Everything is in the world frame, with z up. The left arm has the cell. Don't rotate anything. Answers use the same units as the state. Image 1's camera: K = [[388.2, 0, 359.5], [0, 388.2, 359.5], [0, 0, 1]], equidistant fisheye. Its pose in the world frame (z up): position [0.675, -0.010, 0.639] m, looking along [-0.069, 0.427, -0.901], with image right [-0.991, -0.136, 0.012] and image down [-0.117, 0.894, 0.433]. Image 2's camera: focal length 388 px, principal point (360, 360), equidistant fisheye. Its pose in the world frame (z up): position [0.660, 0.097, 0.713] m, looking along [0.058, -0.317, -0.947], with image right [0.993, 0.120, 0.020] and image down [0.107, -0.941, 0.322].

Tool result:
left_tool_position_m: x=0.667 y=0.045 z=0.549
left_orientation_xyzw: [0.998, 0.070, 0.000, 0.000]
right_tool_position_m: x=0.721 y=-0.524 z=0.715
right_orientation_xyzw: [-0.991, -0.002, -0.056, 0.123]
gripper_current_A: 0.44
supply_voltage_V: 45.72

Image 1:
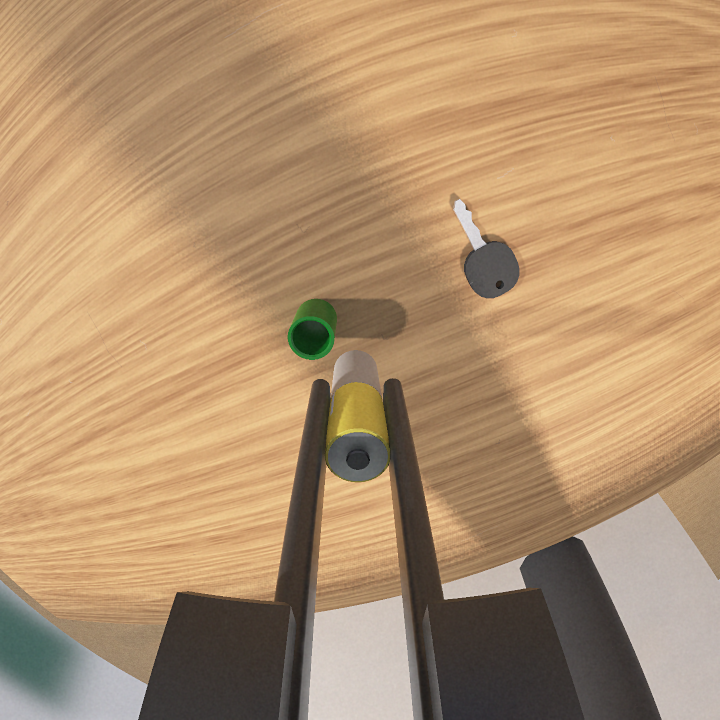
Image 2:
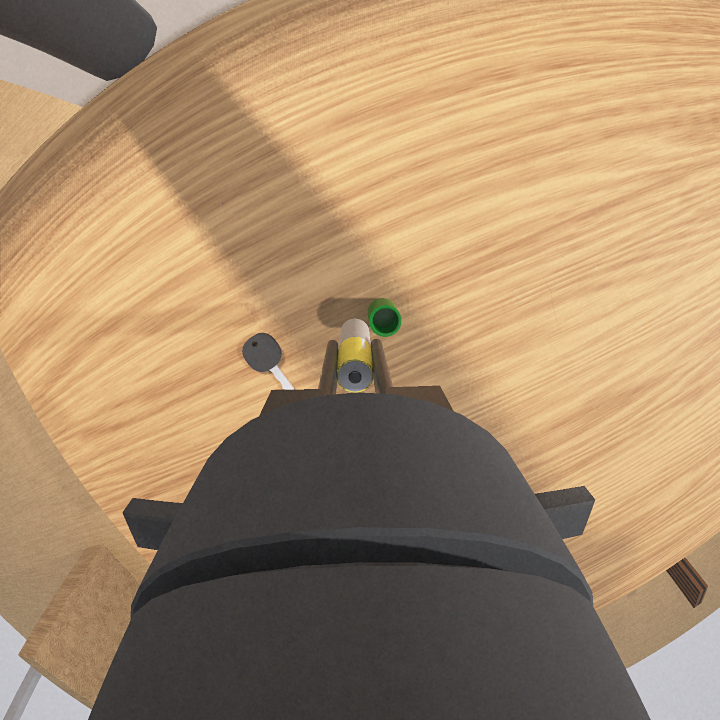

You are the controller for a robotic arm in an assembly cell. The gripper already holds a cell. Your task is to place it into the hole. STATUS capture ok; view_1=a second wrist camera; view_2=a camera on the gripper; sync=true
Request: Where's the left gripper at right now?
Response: x=0.667 y=0.045 z=0.549
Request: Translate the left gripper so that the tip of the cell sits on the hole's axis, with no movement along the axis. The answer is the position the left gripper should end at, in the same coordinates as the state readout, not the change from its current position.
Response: x=0.684 y=0.047 z=0.549
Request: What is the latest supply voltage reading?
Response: 45.72 V
